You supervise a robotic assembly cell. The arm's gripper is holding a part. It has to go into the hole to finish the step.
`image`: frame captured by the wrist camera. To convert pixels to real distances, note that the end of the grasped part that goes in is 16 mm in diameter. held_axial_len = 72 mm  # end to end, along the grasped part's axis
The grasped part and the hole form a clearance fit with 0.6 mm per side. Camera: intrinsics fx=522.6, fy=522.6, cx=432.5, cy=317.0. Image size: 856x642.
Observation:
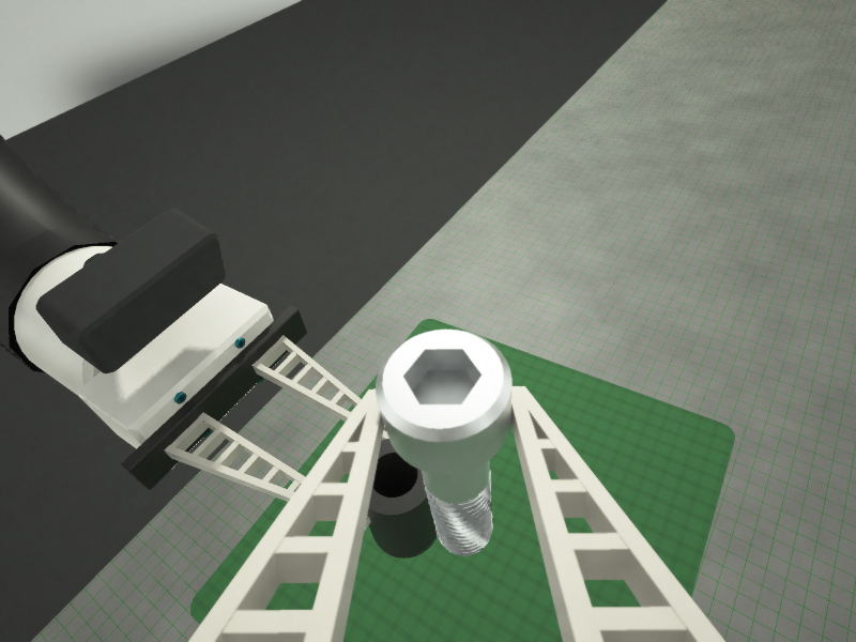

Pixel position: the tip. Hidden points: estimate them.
(464, 528)
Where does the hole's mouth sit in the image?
(393, 474)
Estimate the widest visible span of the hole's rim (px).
49 px
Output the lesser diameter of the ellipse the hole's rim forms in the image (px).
44 px
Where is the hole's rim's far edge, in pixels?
(391, 452)
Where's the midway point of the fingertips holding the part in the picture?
(446, 397)
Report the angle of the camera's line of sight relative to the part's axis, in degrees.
21 degrees
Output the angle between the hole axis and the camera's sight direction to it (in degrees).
27 degrees
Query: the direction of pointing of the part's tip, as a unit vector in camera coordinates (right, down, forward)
[0.10, 0.67, 0.73]
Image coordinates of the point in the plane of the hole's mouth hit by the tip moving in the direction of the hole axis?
(465, 559)
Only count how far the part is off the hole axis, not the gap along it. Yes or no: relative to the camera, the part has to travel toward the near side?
No
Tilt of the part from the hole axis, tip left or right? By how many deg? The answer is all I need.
right, 2 degrees
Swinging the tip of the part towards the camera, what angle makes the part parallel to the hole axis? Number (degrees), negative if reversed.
-1
